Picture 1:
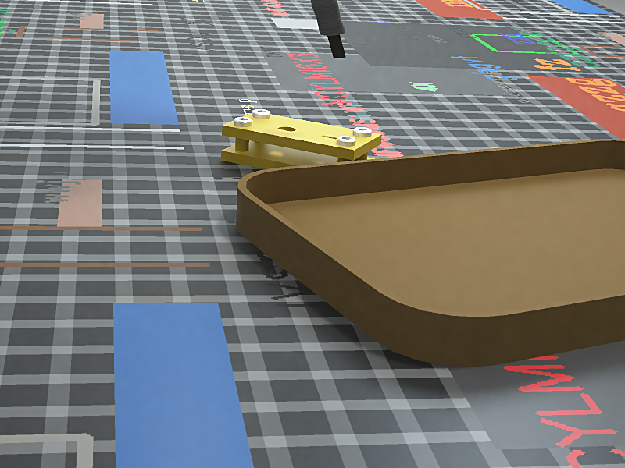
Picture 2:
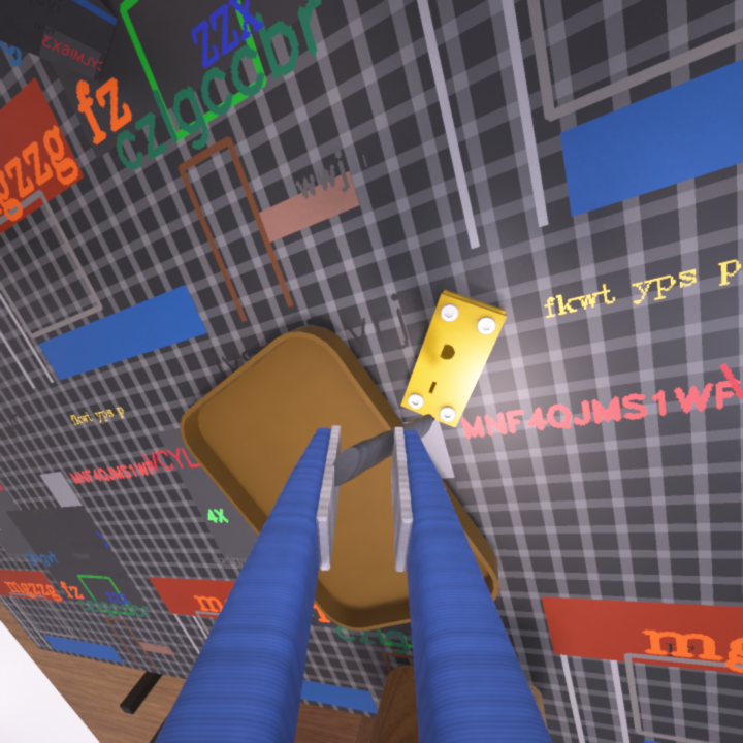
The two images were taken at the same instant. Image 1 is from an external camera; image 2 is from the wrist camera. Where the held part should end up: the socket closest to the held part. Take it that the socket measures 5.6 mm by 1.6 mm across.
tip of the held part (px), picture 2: (430, 422)
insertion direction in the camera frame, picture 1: [-0.06, 0.94, 0.34]
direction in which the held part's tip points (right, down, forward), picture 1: [0.27, 0.85, 0.46]
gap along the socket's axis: 28 mm
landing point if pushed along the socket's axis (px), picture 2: (440, 391)
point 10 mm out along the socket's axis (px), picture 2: (428, 397)
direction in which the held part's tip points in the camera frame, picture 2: [0.45, -0.02, 0.89]
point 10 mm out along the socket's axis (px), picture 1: (331, 109)
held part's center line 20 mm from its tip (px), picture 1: (324, 4)
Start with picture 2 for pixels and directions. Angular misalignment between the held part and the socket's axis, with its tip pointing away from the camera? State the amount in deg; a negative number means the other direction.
15
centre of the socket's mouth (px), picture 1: (329, 137)
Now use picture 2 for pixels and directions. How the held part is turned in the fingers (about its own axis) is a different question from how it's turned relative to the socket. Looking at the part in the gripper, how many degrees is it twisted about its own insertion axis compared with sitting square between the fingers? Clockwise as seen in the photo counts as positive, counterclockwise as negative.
35°
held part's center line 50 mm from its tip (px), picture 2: (359, 459)
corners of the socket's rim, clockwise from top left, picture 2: (432, 381), (436, 382), (431, 393), (428, 392)
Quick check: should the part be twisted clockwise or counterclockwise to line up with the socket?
counterclockwise
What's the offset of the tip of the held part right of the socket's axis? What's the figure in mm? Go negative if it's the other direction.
4
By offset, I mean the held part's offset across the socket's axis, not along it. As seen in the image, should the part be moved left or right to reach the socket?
Left
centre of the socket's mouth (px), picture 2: (432, 387)
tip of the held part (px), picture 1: (339, 57)
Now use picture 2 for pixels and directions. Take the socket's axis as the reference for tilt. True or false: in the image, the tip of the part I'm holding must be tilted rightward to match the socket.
False
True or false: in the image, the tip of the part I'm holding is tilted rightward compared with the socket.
True
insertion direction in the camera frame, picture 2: [0.29, -0.35, 0.89]
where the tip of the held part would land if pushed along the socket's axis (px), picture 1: (334, 135)
